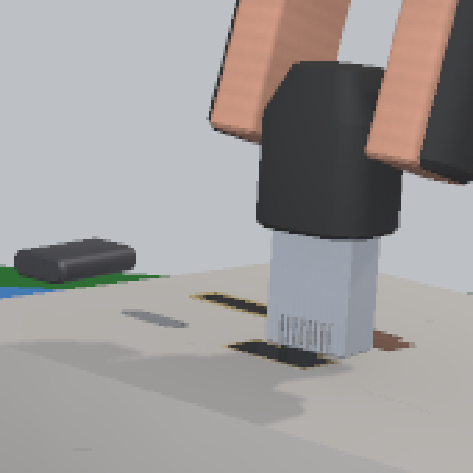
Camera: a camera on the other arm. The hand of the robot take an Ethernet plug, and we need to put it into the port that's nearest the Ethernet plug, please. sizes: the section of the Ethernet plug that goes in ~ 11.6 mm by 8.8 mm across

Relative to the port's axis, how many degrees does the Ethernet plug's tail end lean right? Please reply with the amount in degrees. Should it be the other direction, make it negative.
-3.1
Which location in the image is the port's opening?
(280, 354)
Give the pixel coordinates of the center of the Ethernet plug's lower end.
(318, 346)
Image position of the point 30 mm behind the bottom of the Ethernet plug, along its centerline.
(335, 107)
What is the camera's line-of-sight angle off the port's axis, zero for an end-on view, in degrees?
77.1°
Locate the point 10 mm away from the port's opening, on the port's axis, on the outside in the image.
(289, 276)
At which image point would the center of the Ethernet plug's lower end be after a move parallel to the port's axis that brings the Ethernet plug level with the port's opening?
(316, 359)
